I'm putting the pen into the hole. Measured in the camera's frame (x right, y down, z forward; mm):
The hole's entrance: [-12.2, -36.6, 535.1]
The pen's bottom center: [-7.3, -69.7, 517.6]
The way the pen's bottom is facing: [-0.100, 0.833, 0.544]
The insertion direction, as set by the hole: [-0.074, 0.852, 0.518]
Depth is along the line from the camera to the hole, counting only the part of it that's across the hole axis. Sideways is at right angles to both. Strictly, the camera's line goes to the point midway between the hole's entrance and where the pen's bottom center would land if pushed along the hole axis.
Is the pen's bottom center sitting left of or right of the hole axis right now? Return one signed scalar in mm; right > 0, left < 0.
2

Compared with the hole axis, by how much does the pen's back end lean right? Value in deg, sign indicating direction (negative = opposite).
2

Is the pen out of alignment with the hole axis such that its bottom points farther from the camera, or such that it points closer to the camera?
Farther

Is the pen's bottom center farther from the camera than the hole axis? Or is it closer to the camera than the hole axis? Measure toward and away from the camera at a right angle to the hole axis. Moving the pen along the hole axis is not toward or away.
Farther
